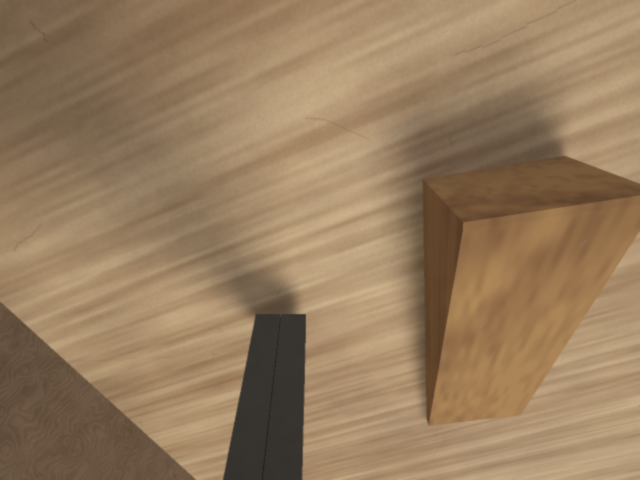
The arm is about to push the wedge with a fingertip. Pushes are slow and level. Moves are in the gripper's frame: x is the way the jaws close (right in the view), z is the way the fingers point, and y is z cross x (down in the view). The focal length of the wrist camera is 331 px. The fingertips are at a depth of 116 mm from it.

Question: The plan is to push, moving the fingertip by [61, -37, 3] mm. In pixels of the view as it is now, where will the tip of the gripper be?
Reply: [479, 232]

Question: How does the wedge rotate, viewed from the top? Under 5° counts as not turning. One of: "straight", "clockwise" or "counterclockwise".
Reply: clockwise

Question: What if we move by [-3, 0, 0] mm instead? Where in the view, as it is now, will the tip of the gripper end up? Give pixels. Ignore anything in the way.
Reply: [272, 325]
